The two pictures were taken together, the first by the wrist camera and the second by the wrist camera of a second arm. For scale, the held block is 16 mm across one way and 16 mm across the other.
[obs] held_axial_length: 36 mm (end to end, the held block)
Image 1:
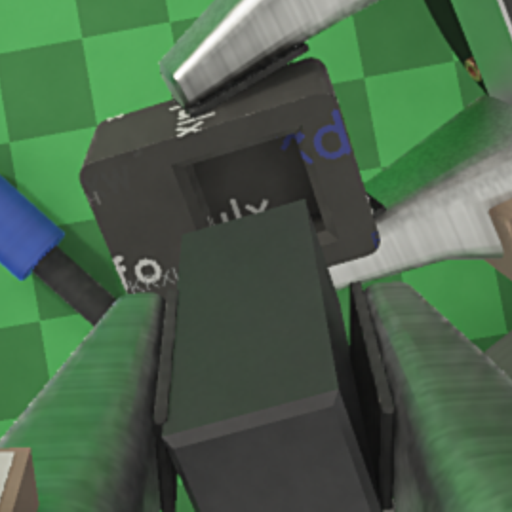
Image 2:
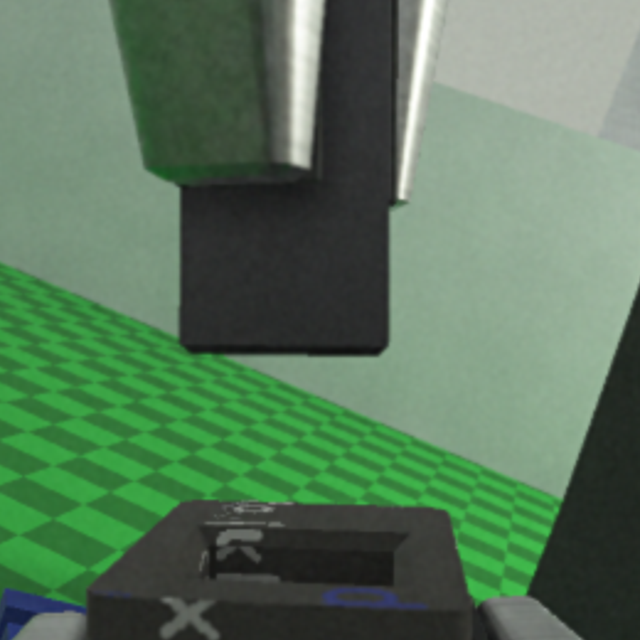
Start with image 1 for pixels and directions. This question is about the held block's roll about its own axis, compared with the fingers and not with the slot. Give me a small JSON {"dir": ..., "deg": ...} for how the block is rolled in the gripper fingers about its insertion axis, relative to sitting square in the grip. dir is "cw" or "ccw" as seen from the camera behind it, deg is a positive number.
{"dir": "ccw", "deg": 16}
